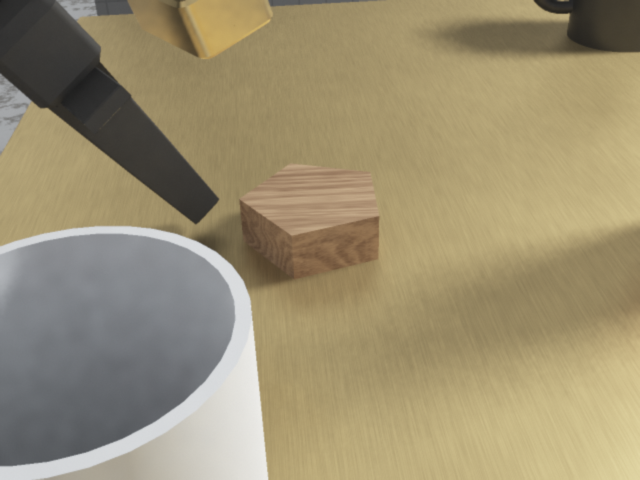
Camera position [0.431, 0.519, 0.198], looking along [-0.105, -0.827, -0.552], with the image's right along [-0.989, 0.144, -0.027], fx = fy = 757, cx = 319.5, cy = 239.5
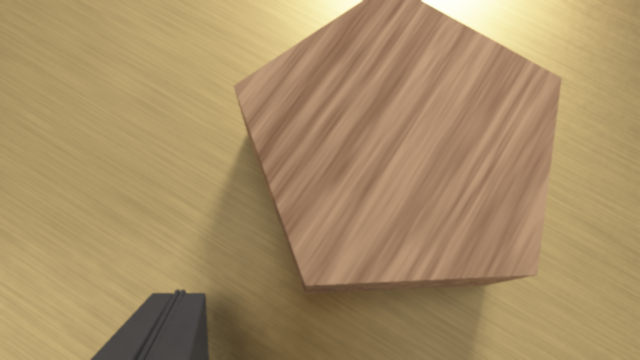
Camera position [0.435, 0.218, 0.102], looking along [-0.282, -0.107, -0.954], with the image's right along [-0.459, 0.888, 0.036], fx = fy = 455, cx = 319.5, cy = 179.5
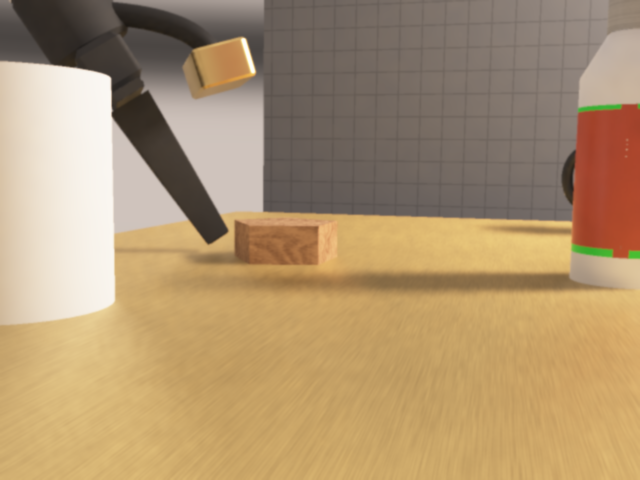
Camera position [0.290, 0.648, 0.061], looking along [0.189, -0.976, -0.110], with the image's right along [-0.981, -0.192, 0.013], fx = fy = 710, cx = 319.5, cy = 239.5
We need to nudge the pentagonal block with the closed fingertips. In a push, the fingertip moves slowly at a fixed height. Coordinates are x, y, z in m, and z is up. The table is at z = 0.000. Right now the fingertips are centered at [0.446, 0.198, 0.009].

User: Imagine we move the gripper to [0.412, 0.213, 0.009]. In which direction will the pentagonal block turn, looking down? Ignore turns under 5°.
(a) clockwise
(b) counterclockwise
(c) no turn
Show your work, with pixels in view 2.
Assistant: The push goes from [183, 327] to [332, 209].
In view 2, it goes mostly right.
The center of mass is at [394, 152]. Projected to the push's height, it's at [392, 157].
The push's line passes through the center of mass.
Pushing right, through the center of mass, slides it with almost no turn.
Answer: c

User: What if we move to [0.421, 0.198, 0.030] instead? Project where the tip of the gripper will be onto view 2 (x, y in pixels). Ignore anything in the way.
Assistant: [235, 184]
